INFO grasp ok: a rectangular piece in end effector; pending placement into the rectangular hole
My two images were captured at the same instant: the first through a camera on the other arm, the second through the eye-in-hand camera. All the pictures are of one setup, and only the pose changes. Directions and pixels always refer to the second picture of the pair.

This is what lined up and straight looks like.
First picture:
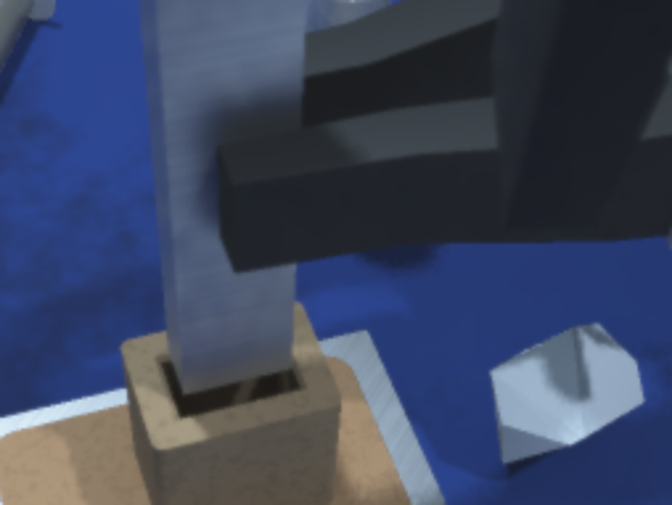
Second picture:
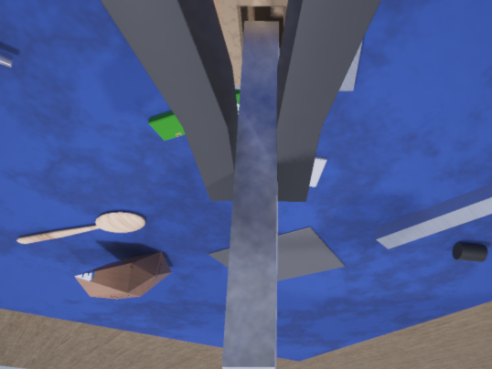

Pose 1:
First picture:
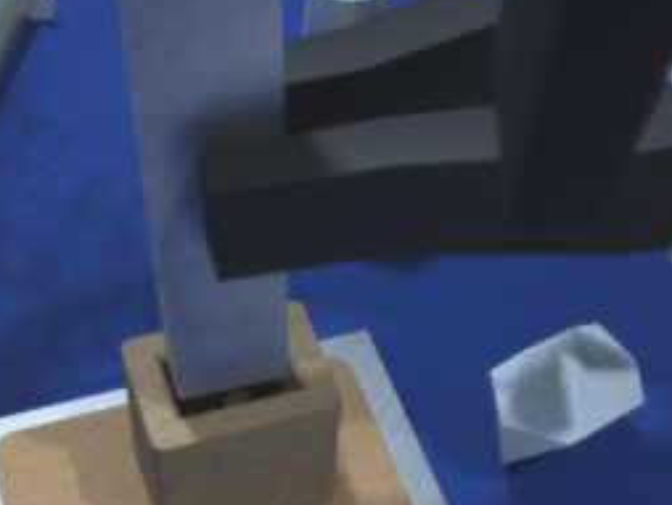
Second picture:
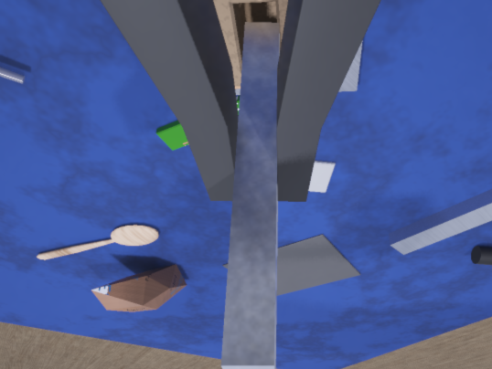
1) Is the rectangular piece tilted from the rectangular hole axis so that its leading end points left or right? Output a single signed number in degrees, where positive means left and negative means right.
0
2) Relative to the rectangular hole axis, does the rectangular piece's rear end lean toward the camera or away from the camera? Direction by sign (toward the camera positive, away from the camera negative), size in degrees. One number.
-2
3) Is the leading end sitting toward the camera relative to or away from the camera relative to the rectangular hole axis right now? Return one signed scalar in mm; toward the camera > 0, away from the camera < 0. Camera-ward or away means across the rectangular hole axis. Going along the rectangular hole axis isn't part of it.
-0.9
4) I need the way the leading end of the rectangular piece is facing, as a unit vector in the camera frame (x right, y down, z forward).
[0.00, -0.90, 0.43]
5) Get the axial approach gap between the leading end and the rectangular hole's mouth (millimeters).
5.3

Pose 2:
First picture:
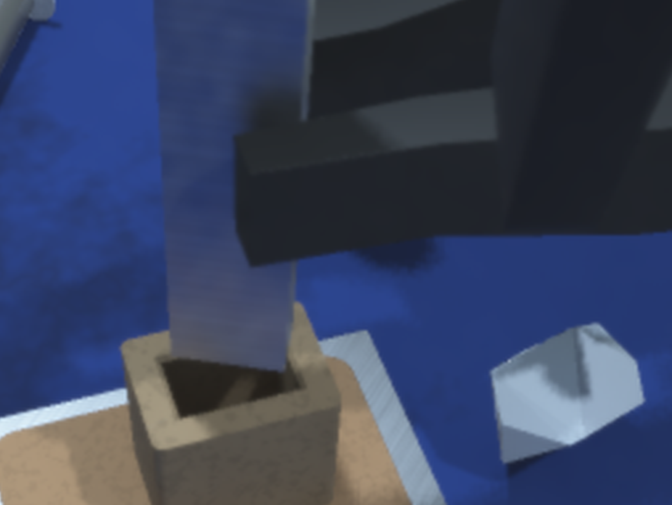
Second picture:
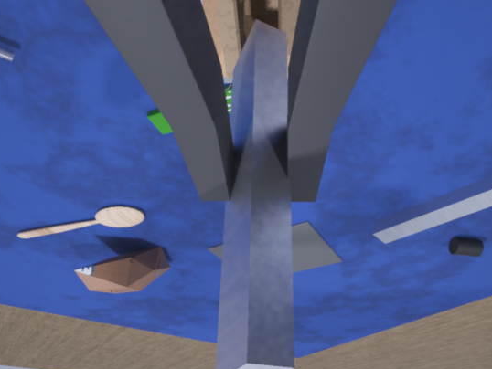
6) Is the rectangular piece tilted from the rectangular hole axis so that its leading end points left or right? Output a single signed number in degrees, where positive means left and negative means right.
1
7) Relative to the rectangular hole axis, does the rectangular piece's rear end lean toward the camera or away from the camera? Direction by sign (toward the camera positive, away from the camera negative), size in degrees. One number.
1
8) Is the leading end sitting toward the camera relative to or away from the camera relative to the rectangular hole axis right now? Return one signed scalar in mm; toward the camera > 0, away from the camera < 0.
0.5
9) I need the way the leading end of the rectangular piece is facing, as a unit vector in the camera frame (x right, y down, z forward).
[-0.02, -0.90, 0.44]
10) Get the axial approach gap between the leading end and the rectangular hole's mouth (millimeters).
10.2

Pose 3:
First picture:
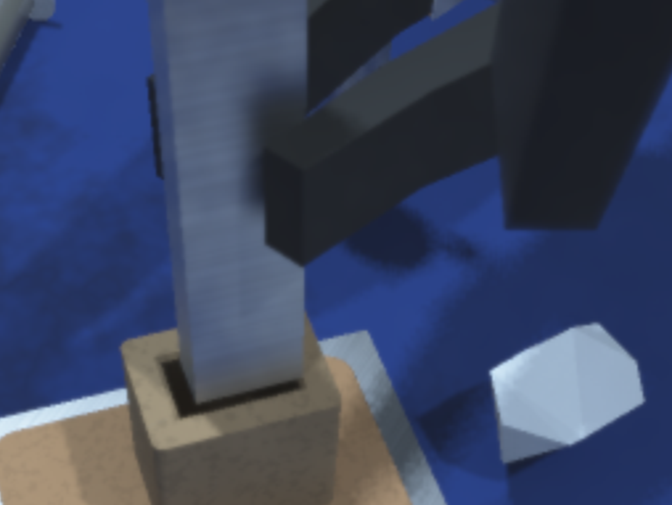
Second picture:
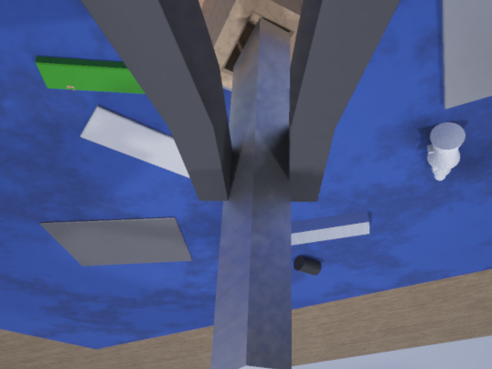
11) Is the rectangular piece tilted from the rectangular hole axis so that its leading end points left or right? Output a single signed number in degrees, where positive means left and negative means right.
-4
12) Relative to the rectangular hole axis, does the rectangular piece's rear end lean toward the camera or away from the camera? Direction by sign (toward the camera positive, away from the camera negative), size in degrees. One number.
3
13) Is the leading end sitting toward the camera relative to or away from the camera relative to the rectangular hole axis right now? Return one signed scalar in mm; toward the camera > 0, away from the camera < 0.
1.4
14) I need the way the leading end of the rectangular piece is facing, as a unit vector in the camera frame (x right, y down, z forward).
[-0.01, -0.91, 0.43]
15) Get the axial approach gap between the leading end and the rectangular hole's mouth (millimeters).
1.1

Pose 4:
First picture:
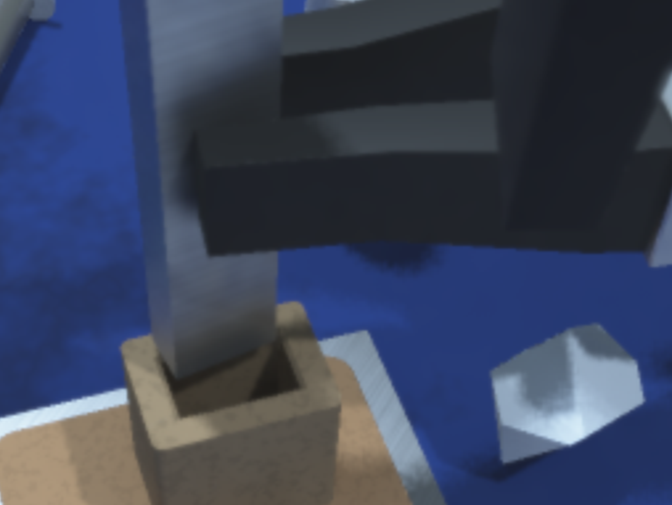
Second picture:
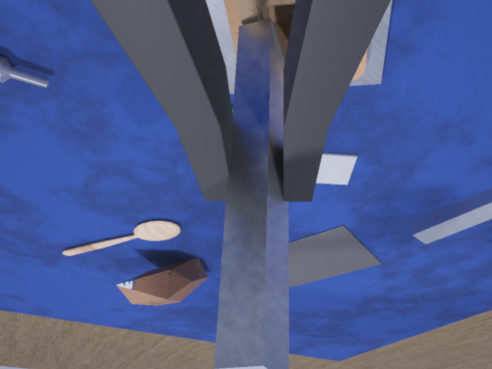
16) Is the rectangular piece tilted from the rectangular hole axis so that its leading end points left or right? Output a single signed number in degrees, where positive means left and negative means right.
0
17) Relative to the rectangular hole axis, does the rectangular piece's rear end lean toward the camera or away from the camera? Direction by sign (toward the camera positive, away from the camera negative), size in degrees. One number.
0
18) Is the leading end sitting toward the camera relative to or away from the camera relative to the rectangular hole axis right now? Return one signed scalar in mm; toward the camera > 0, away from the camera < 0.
-2.1
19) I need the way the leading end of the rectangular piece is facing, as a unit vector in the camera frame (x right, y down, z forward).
[-0.01, -0.91, 0.43]
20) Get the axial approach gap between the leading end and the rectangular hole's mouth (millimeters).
2.2

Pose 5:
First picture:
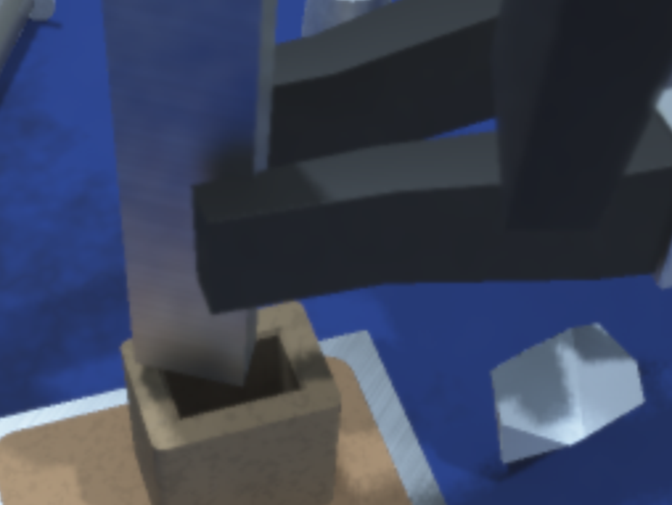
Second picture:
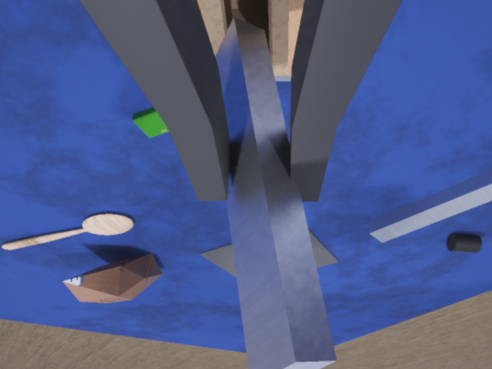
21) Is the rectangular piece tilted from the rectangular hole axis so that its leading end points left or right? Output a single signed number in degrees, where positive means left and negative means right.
7
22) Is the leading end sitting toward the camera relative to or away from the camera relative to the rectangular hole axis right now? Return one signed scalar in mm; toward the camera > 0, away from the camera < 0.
-5.9
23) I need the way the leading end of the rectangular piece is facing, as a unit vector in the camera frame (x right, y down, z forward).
[-0.17, -0.90, 0.41]
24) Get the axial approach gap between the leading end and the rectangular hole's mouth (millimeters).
3.4
